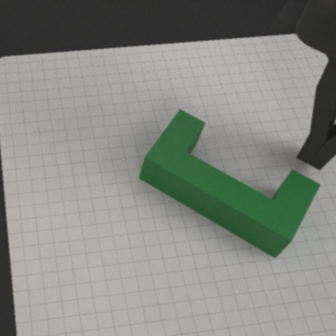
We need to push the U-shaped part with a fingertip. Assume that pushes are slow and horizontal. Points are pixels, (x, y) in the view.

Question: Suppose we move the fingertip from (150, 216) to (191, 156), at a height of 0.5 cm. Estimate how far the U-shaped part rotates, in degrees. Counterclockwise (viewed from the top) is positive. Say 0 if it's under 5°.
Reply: -36
